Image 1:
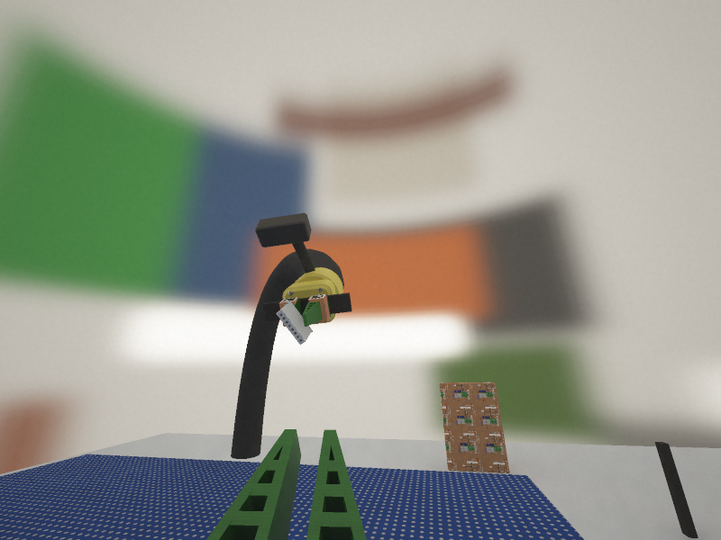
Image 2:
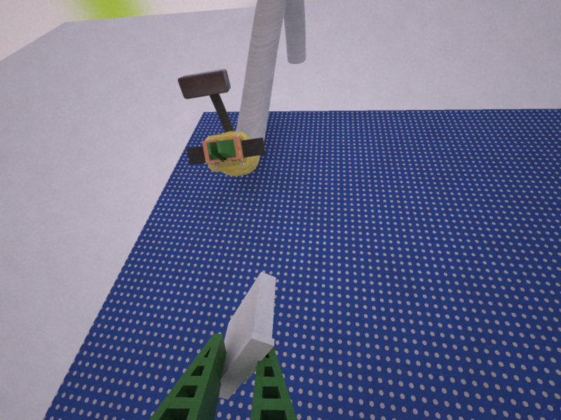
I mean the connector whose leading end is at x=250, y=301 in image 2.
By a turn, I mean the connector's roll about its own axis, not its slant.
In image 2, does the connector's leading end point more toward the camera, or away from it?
Away
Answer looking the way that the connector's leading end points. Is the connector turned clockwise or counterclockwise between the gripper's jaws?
Clockwise
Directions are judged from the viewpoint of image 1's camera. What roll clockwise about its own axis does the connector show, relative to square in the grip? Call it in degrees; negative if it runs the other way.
-28
